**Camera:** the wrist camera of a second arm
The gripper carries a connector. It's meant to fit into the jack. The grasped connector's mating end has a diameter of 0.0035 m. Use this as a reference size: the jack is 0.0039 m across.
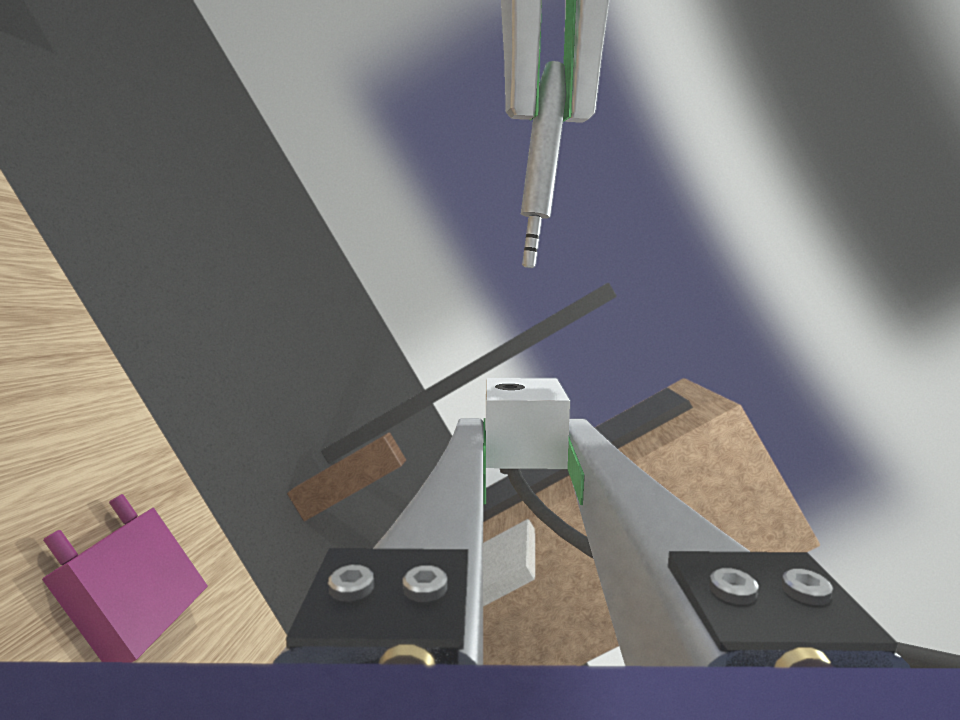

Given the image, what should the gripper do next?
Tilt the connector's rear end 6° left and 8° towards the camera, pivoting on its tip. Shift the connector 4.1 mm left and 13.5 mm towards the camera. Then slide it straight in.
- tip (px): (528, 267)
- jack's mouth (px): (510, 386)
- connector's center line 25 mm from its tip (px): (540, 174)
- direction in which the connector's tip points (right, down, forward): [-0.13, 0.99, 0.05]
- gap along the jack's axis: 30.1 mm
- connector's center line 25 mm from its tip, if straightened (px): (530, 171)
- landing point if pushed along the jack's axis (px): (525, 376)
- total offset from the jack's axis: 14.1 mm
